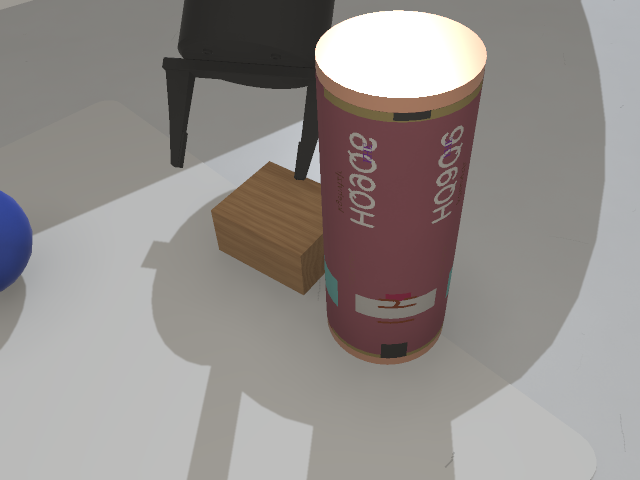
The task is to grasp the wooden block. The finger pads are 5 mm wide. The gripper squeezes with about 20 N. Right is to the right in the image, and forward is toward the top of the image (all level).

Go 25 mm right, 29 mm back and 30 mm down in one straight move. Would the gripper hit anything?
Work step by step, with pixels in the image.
Path of the gripper's tip: [237, 173] to [290, 255]
Height above the table: 32 mm to 2 mm
After 4 mm, a finger hits the wooden block at [301, 187].
Answer: Yes.
